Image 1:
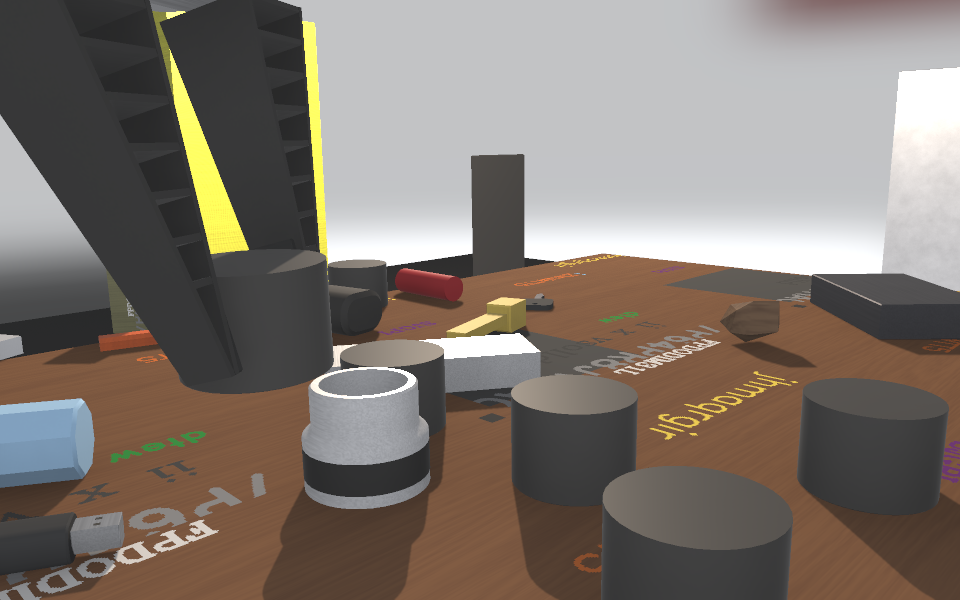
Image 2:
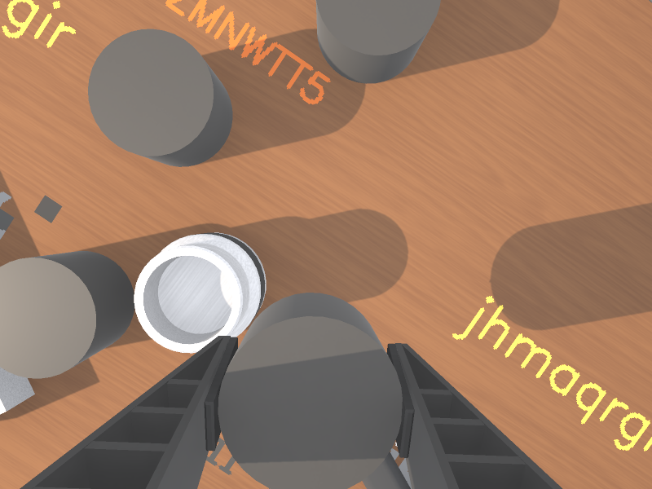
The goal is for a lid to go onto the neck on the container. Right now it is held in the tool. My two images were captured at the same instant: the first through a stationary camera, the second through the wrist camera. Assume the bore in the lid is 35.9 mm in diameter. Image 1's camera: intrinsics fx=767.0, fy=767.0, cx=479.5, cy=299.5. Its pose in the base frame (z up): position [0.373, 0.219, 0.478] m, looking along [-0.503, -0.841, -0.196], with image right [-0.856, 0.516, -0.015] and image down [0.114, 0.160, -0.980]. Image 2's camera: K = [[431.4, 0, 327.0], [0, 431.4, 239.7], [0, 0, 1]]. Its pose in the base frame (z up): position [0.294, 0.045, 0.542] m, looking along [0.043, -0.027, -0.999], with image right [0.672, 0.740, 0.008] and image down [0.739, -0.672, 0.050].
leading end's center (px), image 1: (258, 368)
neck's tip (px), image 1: (363, 381)
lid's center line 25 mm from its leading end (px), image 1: (249, 279)
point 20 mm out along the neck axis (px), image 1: (360, 321)
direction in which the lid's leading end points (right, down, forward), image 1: [0.03, 0.97, 0.23]
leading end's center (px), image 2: (310, 362)
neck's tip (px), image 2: (187, 300)
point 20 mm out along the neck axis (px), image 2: (165, 313)
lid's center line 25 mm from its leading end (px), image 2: (311, 398)
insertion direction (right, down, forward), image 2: [-0.01, -0.05, 1.00]
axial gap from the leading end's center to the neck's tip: 15 mm
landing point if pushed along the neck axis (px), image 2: (312, 346)
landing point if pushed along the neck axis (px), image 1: (262, 422)

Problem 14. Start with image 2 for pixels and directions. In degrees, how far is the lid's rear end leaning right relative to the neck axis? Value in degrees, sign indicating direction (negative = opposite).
2

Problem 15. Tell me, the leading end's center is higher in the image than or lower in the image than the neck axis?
lower

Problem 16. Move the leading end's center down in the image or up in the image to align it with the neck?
up

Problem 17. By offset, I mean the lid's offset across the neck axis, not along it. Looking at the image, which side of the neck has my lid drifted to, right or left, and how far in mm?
Right, 40 mm

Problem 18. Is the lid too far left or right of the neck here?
right

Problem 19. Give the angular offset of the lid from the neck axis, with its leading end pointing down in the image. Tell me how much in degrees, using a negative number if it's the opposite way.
0
